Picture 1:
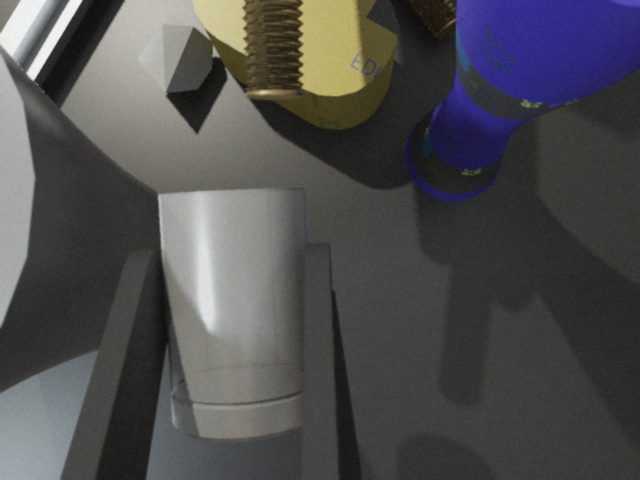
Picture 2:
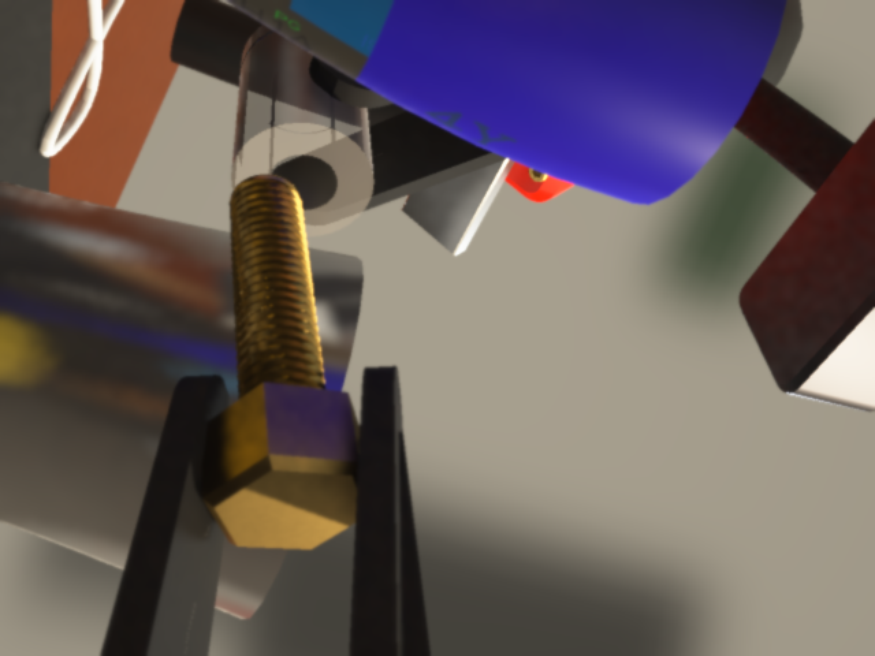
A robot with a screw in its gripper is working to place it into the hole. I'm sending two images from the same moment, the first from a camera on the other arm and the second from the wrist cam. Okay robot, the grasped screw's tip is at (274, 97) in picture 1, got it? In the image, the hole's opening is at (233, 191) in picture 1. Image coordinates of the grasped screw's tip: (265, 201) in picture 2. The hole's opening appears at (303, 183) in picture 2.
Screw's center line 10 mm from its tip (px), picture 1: (273, 34)
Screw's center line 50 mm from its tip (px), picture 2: (292, 506)
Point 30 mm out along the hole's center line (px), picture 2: (303, 317)
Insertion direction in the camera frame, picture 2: [-0.11, -0.73, 0.68]
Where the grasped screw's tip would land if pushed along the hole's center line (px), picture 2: (268, 138)
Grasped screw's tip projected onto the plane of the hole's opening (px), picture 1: (279, 190)

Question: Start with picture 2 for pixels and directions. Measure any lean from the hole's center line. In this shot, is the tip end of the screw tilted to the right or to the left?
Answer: It's tilted to the left.

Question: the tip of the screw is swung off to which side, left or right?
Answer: left

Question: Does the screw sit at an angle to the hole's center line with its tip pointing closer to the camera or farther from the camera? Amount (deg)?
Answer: Farther, 1 deg

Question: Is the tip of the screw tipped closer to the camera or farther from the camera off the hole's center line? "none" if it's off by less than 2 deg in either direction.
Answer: none

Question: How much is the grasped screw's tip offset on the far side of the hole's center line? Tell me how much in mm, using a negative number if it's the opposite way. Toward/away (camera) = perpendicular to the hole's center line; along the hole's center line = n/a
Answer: -8

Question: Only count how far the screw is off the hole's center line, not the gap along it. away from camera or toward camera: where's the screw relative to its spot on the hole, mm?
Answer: toward camera, 8 mm
